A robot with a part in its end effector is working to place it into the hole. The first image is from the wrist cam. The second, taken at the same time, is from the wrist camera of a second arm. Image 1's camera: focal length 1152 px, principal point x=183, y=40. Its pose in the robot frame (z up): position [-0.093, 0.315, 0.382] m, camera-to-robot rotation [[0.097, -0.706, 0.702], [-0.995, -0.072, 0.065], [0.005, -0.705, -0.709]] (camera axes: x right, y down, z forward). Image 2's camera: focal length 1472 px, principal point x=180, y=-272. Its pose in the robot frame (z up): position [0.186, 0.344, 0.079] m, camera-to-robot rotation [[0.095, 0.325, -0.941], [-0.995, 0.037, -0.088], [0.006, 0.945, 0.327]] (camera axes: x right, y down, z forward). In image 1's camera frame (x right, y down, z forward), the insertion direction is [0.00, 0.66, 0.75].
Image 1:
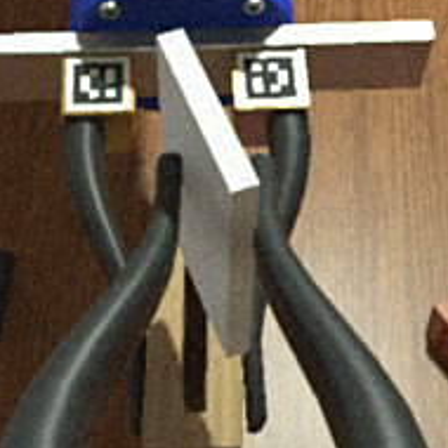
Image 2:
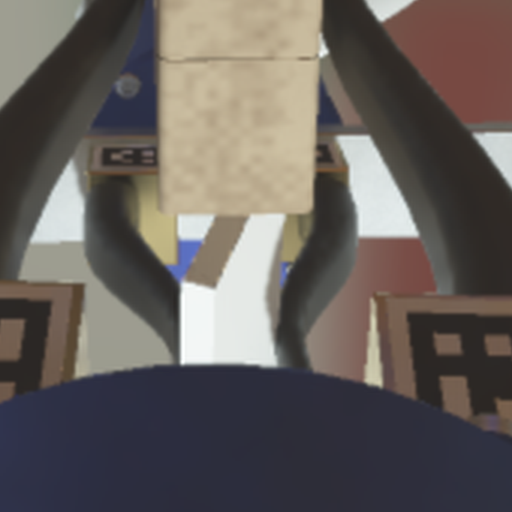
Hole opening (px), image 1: x=194, y=331
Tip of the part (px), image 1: x=205, y=280
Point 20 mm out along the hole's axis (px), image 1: x=195, y=278
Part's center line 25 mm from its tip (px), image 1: x=205, y=204
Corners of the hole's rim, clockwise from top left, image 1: x=184, y=258, x=208, y=258, x=206, y=412, x=179, y=411
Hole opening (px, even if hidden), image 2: x=225, y=97
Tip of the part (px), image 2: x=238, y=203
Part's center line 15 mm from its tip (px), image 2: x=235, y=291
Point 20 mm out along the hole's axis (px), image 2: x=223, y=220
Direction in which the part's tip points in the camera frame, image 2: [0.01, -0.92, -0.38]
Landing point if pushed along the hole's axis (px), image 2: x=240, y=109
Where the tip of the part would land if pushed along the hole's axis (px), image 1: x=204, y=320
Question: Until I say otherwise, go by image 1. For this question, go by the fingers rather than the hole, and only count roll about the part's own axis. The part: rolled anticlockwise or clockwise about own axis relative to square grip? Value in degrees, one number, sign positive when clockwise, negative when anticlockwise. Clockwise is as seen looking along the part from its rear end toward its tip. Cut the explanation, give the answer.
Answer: -22.0
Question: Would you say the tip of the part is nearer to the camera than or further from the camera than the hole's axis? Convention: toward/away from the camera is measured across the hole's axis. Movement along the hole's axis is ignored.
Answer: Further
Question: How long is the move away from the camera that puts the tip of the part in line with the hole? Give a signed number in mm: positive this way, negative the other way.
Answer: -2.5
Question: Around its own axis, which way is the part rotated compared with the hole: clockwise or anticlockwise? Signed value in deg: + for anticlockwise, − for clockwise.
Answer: +22.0
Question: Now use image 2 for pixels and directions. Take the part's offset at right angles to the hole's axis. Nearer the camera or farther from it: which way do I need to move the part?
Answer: Farther from it.
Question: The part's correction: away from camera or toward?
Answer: Away from the camera.
